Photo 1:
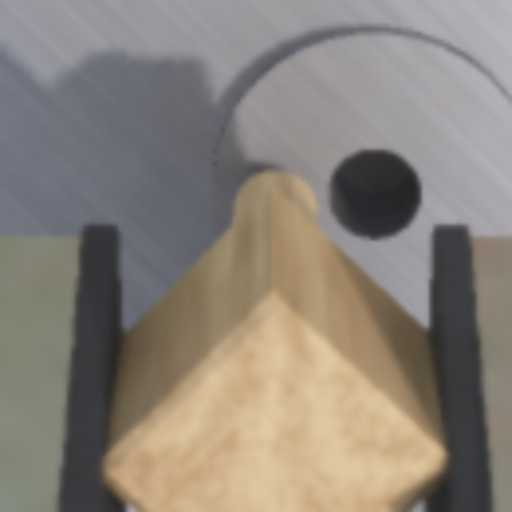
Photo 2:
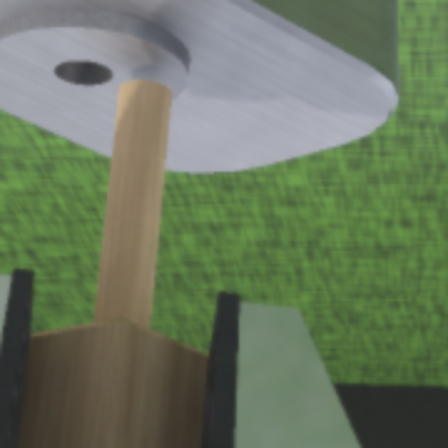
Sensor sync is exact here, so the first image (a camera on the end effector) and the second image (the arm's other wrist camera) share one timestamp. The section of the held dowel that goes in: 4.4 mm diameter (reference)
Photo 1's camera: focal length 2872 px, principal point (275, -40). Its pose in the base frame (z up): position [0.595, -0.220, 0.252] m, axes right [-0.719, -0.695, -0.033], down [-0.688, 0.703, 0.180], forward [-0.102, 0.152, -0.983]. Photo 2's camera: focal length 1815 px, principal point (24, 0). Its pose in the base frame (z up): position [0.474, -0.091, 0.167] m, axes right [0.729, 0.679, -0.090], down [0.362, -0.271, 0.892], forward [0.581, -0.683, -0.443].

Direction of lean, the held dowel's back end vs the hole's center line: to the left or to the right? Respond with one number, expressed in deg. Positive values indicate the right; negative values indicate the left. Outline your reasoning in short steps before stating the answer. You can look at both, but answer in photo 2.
Tip at (145, 91)
20 mm back along its center line: (121, 327)
If it were straight, that would be at (130, 328)
The difference has a component of 8.6 px to the left
At about 13.02 px/mm, that's 8.6 / 13.02 = 0.7 mm
Its back end leans asin(0.7 / 20) = 2° that way, so its tip points to the right
Answer: -2
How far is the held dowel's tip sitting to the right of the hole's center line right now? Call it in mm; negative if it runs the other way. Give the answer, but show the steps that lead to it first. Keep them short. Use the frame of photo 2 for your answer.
Tip at (145, 91), hole at (83, 73)
Gap along the axis ≈ 1.5 mm
Pushed straight in, it lands at (146, 75)
Its miss has a component of 63.0 px to the right
Scale that way ≈ 12.15 px/mm
Offset = 63.0 / 12.15 = 5.2 mm
Answer: 5.2
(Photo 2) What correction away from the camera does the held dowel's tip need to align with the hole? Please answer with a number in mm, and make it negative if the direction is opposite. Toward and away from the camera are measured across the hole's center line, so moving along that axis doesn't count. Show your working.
Photo 2: tip at (145, 91), hole at (83, 73)
Photo 1: tip at (275, 211), hole at (374, 194)
Let g be the gap along the axis, d the offset away from photo 2's camera, and s the offset to the right in photo 2
s ≈ 5.2 mm
In photo 2 it looks 1.0 mm out along the axis: 0.91 g + 0.41 d - 0.01 s = 1.0
In photo 1 it looks 0.9 mm out along the axis: 0.26 g - 0.97 d - 0.01 s = 0.9
Solving: g = 1.4 mm, d = -0.6 mm
Answer: 0.6
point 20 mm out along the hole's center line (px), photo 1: (375, 307)
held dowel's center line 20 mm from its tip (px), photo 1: (275, 329)
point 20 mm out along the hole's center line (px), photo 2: (64, 307)
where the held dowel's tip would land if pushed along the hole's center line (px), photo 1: (276, 203)
